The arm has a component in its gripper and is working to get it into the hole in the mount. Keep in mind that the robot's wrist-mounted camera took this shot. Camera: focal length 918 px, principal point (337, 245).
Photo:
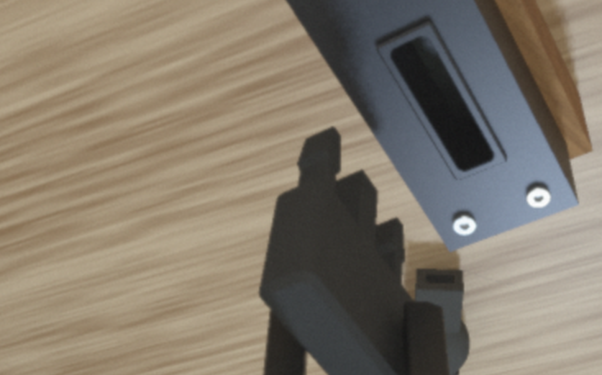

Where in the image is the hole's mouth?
(444, 107)

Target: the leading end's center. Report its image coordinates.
(355, 184)

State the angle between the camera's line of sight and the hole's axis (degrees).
33°

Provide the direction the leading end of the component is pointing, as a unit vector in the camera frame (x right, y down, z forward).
[0.07, -0.66, 0.75]

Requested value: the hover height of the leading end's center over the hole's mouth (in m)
0.011 m

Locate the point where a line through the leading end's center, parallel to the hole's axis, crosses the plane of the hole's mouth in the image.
(359, 143)

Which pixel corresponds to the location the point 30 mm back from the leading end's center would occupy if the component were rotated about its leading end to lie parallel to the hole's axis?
(343, 319)

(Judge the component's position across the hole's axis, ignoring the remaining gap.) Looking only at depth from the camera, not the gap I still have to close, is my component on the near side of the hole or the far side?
It's on the far side.

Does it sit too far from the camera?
Yes.

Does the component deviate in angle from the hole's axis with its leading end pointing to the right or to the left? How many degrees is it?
0°

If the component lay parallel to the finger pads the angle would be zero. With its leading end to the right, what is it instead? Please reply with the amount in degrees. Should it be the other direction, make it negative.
+3

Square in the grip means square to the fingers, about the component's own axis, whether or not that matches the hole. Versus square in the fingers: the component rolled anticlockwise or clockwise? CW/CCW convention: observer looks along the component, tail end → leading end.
anticlockwise

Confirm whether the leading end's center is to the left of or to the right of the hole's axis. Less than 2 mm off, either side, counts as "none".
left

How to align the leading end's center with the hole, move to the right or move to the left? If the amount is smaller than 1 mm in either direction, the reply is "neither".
right

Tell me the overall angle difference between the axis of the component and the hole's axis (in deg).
0°
